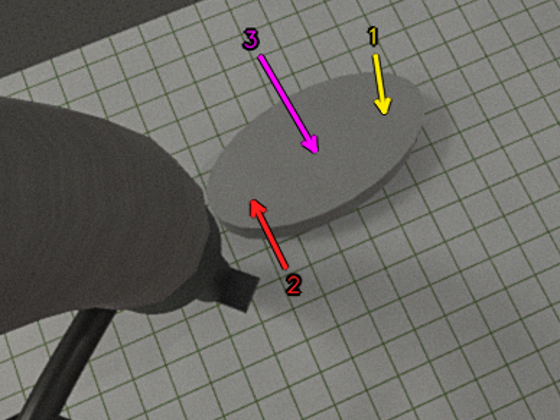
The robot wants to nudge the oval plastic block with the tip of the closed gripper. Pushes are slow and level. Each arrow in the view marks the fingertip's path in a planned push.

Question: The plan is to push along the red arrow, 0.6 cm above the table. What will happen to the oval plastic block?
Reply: It slides, and turns clockwise by about 20° (seen from above).
